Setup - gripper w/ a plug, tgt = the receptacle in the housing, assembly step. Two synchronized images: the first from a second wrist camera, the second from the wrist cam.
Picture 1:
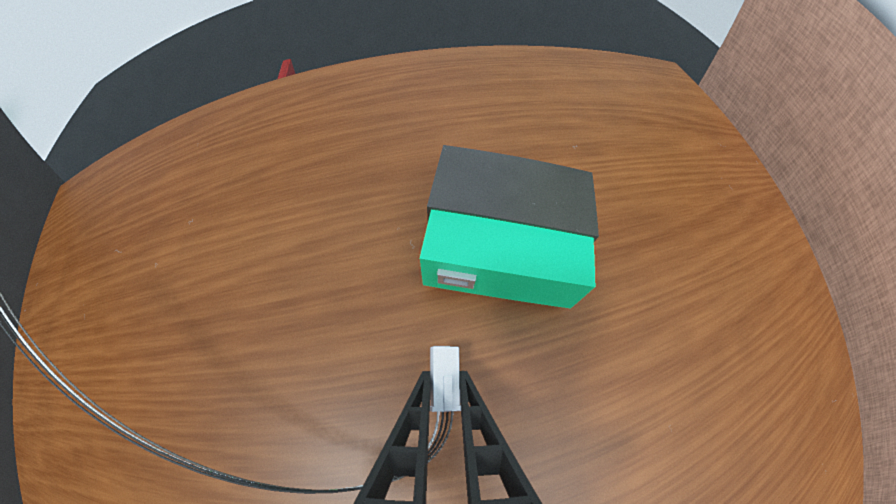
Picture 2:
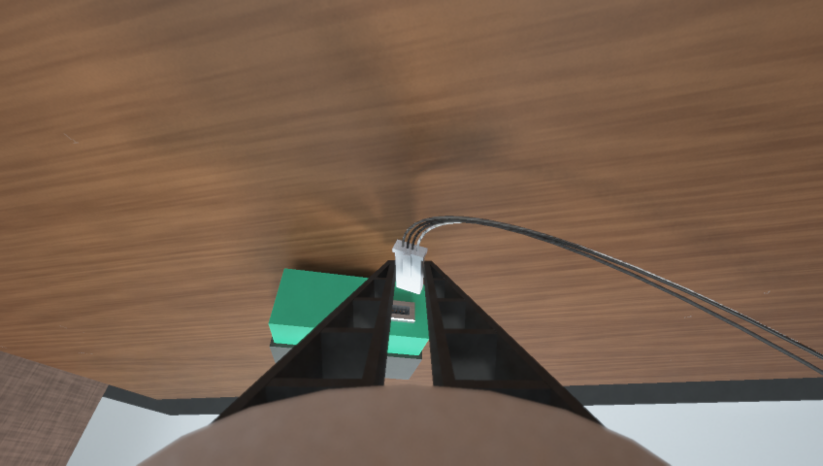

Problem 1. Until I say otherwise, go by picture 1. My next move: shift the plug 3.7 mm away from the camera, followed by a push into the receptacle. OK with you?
Not yet. Swing the plug's tail end 11° left and 4° towards the camera, pivoting on its leading end. Turn it 20° counterclockwise, as seen from its tail end. Then make that move, and guide it straight in.

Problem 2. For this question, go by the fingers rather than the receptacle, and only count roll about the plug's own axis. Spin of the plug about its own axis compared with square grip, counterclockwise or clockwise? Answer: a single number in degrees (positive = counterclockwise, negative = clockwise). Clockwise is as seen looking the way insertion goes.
-21

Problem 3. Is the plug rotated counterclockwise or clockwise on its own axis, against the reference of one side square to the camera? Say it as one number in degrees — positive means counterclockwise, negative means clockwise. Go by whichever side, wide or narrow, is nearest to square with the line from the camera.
-21
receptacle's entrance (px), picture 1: x=455, y=282
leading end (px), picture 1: x=444, y=347
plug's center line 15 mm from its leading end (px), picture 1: x=444, y=383
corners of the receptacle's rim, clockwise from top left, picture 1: x=443, y=277, x=468, y=282, x=467, y=286, x=443, y=282
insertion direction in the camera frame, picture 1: [0.16, -0.88, 0.45]
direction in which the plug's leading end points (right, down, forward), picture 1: [-0.02, -0.93, 0.38]
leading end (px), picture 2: x=409, y=286
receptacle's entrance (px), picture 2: x=398, y=309
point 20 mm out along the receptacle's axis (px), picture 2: x=405, y=291
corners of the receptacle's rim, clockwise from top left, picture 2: x=388, y=304, x=409, y=306, x=409, y=315, x=387, y=312
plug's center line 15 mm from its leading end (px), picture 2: x=409, y=266
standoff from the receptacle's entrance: 30.9 mm
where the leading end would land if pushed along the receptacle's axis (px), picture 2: x=398, y=316
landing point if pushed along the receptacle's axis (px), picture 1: x=456, y=279
